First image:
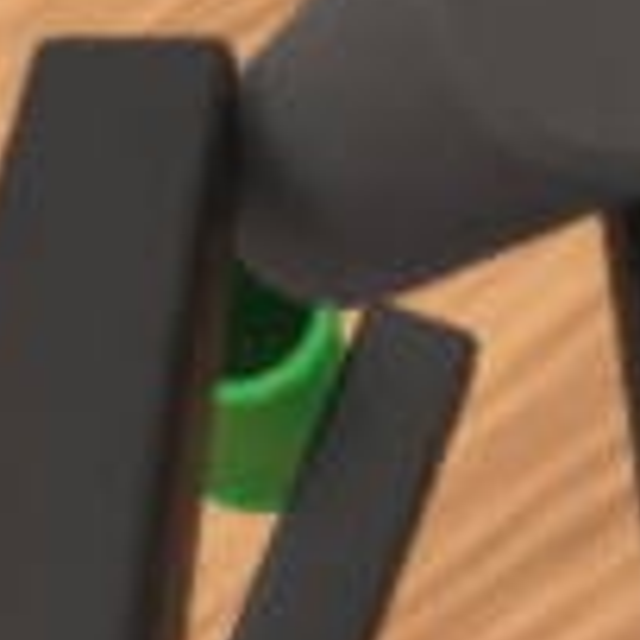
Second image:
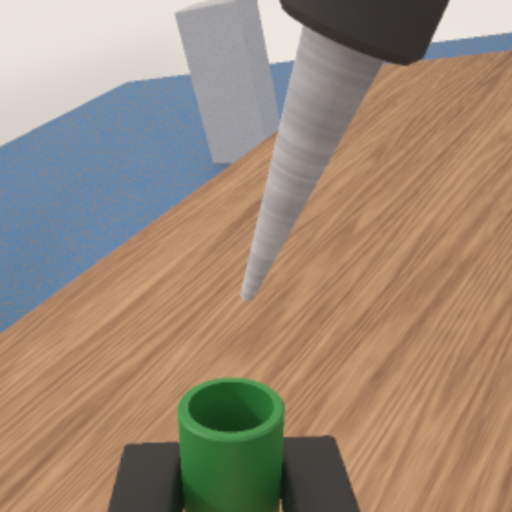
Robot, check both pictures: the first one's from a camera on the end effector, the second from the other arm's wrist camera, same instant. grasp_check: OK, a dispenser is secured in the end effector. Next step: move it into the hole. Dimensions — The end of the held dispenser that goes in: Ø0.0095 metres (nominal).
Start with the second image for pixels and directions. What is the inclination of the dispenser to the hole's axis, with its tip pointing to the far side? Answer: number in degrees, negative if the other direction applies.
+4
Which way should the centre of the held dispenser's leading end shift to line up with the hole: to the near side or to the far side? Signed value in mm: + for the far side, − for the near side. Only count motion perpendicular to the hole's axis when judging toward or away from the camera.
+1
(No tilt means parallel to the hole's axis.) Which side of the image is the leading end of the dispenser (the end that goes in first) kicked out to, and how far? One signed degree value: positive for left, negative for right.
18°
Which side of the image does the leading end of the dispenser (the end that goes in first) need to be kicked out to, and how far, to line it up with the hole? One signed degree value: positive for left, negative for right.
-18°
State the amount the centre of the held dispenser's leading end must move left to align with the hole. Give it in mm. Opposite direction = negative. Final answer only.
+2
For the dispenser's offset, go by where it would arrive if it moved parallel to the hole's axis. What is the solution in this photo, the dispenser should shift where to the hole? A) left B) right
A
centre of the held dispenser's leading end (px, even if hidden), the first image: [239, 242]
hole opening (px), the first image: [234, 301]
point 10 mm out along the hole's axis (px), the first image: [223, 262]
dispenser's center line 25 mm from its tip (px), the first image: [312, 190]
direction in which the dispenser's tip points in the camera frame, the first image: [-0.27, 0.22, 0.94]
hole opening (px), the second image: [231, 405]
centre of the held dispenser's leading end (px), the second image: [246, 297]
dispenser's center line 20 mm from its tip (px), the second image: [301, 154]
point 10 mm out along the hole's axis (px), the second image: [230, 350]
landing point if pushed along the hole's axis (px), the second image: [246, 407]
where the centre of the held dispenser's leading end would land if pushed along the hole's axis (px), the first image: [257, 317]
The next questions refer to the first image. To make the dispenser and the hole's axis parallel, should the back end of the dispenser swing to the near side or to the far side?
far side
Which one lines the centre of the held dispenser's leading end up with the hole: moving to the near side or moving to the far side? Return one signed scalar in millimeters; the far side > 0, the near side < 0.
+2
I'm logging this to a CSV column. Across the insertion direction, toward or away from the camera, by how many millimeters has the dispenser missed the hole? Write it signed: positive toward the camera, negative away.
2
